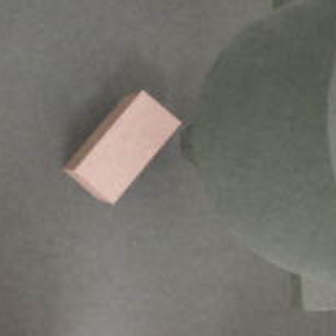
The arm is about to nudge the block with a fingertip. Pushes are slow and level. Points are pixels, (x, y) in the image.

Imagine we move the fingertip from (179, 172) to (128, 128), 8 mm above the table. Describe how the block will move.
It slides, and turns counterclockwise by about 40° (seen from above).
